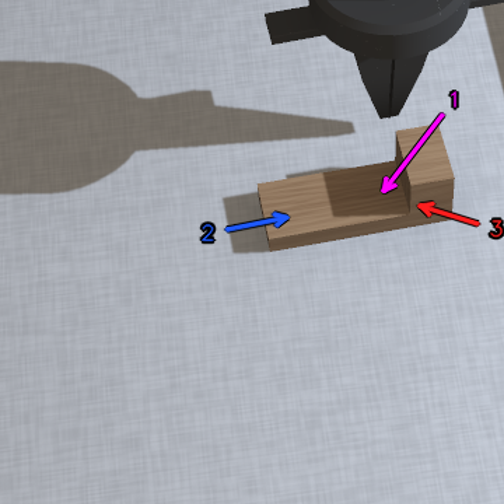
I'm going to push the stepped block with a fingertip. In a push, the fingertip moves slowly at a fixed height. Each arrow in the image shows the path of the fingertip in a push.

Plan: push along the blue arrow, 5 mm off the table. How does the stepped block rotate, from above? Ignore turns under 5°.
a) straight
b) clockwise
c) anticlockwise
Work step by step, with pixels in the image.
The push goes from (227, 229) to (286, 217).
In the image, it goes mostly right.
The center of mass is at (377, 191). Projected to the push's height, it's at (377, 198).
The push's line passes through the center of mass.
Pushing right, through the center of mass, slides it with almost no turn.
Answer: a
